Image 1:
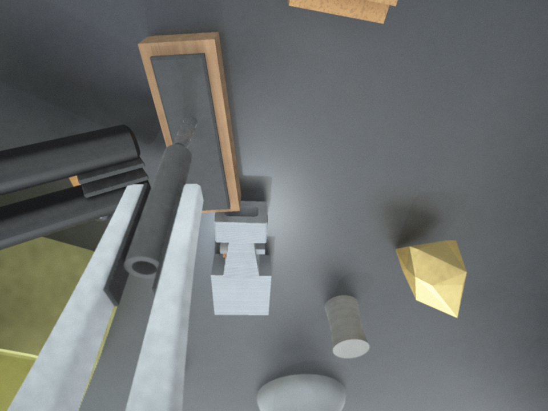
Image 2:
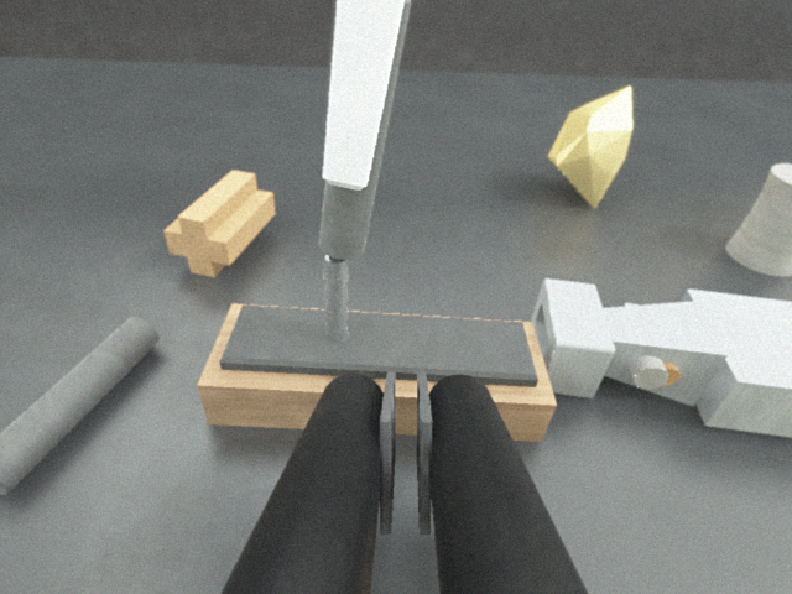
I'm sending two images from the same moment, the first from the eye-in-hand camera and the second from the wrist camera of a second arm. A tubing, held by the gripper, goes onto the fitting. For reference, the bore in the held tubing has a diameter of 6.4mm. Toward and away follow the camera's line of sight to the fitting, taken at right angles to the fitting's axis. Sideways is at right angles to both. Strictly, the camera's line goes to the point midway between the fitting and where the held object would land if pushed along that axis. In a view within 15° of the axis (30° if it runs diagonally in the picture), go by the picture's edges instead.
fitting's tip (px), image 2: (335, 257)
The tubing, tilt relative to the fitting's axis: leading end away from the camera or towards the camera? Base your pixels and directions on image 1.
towards
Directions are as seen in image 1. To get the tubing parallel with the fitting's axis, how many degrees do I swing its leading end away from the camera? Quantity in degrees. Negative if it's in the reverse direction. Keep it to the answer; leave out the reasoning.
6
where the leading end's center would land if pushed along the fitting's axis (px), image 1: (179, 151)
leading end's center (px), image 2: (341, 247)
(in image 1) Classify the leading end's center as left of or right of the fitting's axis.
right
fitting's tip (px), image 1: (179, 148)
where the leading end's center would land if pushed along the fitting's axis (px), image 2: (341, 257)
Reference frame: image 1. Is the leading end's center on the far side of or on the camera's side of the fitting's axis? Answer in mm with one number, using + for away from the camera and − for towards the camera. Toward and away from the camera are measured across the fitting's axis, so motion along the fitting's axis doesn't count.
1.2
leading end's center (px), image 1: (178, 155)
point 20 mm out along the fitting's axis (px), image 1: (166, 177)
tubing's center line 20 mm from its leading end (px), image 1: (167, 191)
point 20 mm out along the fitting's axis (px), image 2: (334, 175)
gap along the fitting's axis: 3.0 mm
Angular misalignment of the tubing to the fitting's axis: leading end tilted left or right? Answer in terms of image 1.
left
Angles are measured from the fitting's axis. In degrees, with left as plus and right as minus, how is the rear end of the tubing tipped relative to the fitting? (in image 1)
-3°
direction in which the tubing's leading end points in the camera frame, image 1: [-0.03, -0.70, 0.71]
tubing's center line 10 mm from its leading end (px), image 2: (347, 207)
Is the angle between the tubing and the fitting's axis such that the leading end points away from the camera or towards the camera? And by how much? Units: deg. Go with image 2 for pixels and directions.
1° away
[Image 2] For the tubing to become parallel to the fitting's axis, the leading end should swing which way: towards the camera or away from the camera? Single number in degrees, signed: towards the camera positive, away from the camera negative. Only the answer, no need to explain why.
1
